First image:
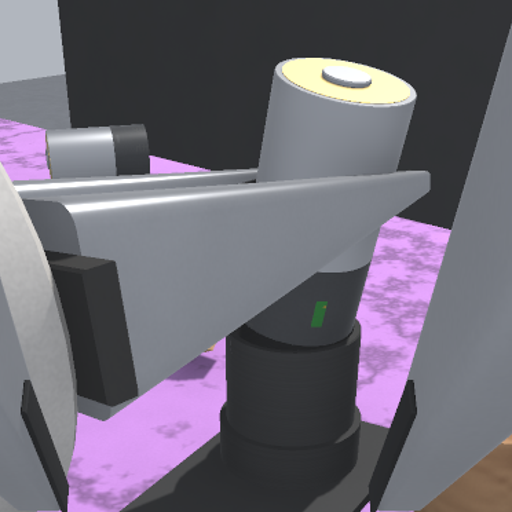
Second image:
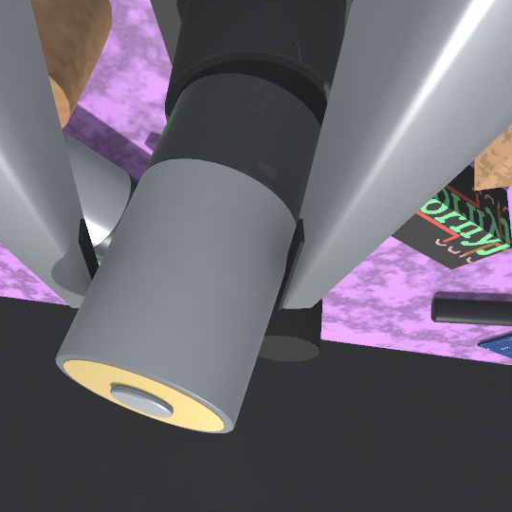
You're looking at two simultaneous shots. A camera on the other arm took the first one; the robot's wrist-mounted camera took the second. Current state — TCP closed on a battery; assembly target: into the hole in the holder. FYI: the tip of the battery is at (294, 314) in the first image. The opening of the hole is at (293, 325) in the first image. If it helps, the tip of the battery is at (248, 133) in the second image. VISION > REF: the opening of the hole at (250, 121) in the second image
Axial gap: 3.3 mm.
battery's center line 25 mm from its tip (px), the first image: (313, 228)
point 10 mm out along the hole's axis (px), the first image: (294, 290)
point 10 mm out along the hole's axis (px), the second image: (246, 158)
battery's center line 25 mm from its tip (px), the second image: (210, 228)
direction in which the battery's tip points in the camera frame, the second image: [0.34, -0.86, 0.38]
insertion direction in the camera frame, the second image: [0.14, -0.90, 0.41]
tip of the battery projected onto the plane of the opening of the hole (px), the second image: (249, 121)
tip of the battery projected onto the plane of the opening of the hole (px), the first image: (293, 325)

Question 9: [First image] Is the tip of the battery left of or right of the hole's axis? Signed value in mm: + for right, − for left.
0.2

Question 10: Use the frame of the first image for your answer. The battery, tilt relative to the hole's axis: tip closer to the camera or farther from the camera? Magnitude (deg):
7° farther

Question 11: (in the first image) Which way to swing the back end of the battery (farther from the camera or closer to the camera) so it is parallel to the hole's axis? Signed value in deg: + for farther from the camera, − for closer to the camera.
7

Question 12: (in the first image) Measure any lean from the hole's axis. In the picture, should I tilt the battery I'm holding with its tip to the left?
No

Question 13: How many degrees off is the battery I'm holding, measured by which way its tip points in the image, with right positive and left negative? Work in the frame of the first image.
-9°
